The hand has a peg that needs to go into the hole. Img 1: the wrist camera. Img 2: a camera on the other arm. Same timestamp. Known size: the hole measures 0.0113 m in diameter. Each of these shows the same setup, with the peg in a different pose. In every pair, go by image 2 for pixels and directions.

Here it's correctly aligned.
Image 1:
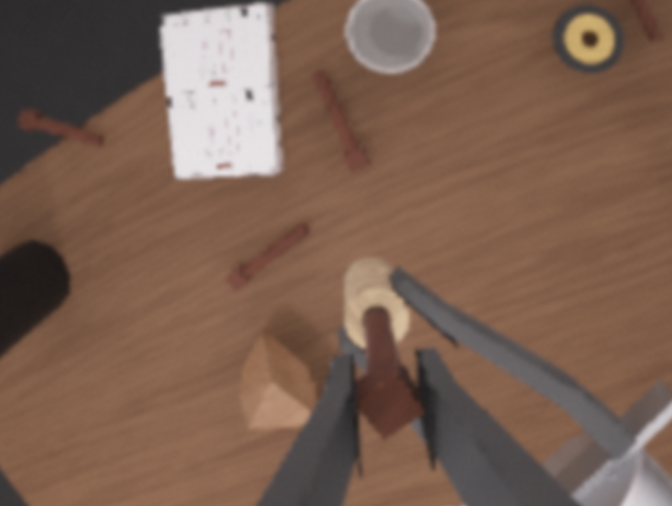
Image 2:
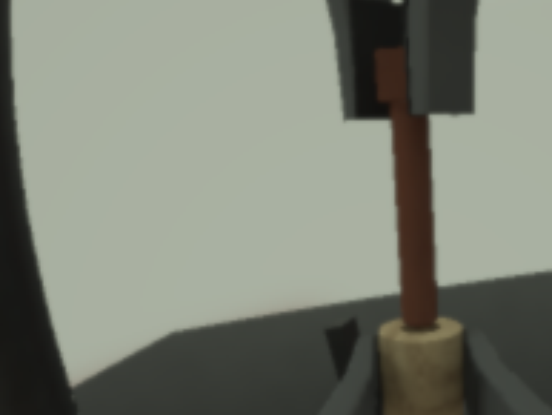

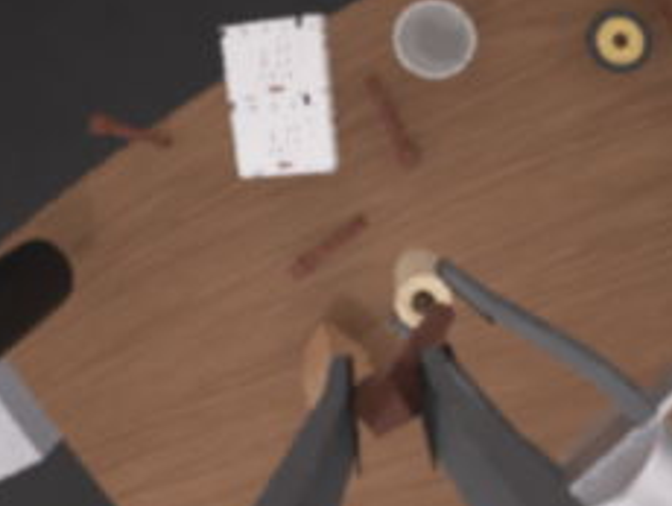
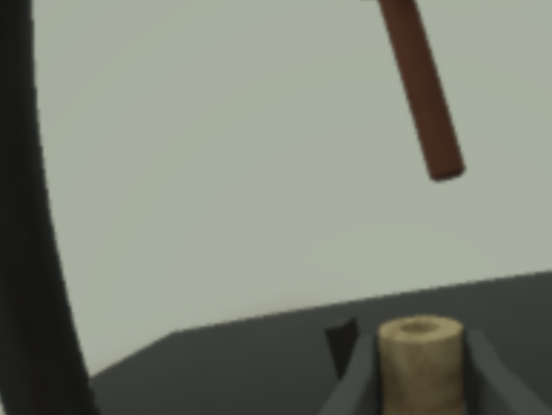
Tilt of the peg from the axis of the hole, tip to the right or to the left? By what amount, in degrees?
right, 13°
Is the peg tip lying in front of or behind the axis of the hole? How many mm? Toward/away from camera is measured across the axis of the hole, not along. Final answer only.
behind, 1.7 mm
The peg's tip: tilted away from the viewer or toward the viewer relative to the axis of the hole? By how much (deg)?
toward, 10°
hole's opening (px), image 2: (420, 327)

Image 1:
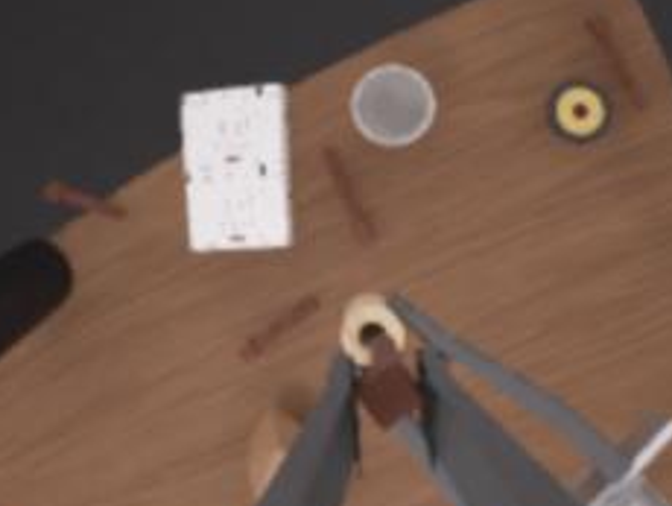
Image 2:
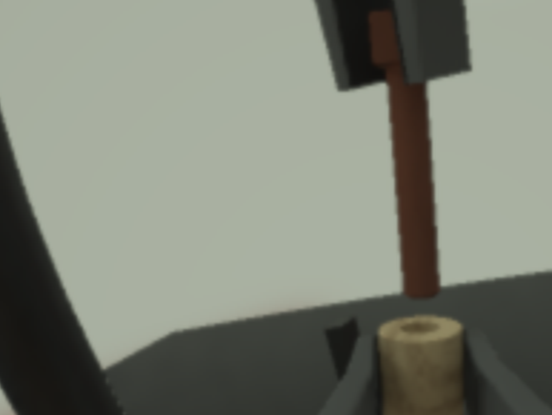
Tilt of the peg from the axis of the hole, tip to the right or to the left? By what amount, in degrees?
right, 1°
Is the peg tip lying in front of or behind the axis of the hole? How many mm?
in front, 4.5 mm
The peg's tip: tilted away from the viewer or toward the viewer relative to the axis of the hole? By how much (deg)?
0°
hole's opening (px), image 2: (420, 327)

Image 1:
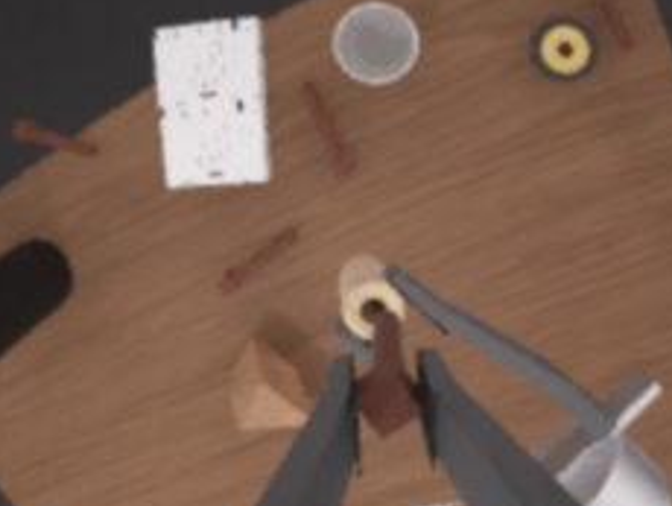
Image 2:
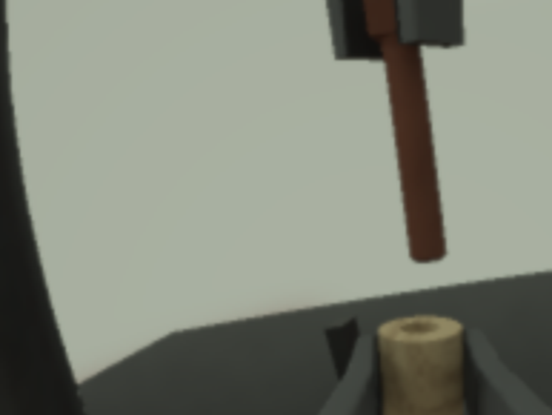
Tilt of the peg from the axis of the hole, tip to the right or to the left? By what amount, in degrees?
right, 4°
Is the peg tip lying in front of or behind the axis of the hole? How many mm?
in front, 1.2 mm
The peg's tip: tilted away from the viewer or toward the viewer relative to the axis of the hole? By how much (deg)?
toward, 3°
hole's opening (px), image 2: (420, 327)
